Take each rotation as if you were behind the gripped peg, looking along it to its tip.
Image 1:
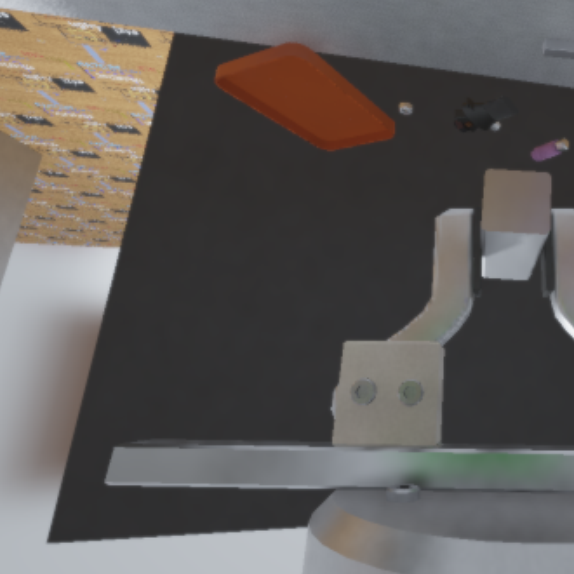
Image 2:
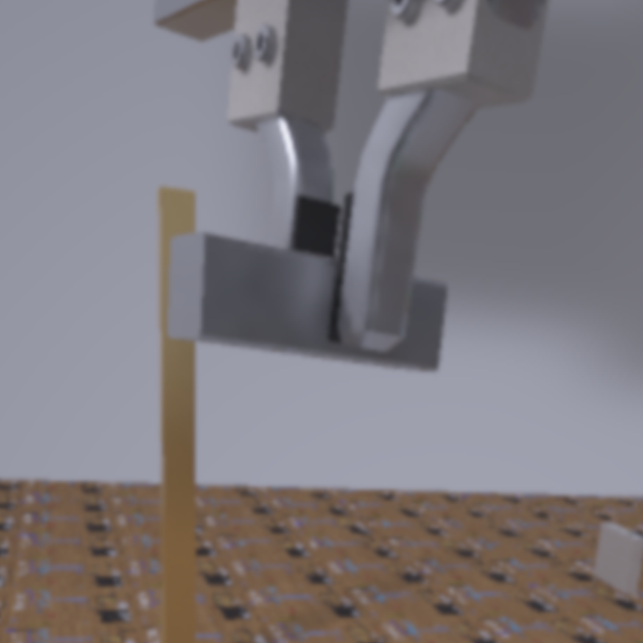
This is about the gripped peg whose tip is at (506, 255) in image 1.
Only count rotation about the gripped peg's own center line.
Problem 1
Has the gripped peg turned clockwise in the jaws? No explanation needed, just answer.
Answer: Yes
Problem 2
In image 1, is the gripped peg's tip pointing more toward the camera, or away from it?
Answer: Away
